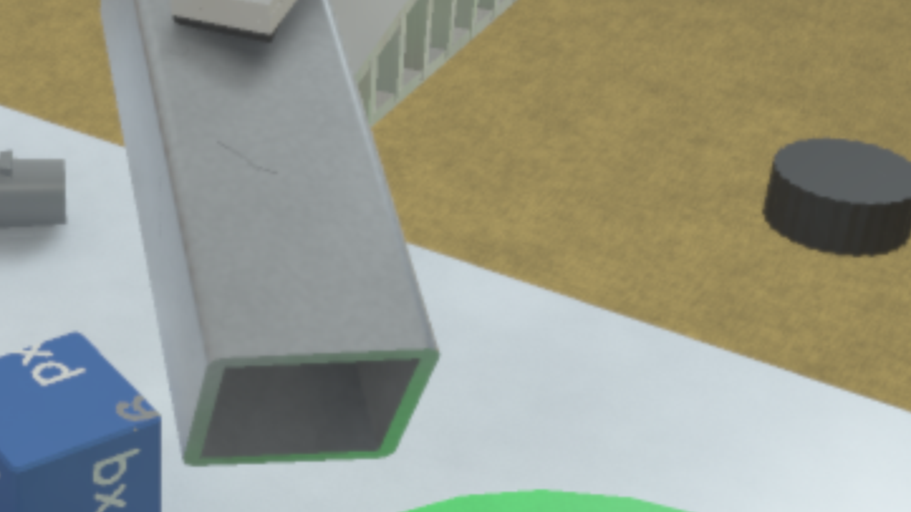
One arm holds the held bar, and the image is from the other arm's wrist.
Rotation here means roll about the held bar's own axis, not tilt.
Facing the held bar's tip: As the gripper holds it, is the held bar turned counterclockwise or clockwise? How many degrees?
10 deg clockwise
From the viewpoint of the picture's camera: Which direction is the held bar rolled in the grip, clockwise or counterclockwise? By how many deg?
10 deg clockwise
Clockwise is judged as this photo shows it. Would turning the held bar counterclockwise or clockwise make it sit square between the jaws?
Counterclockwise
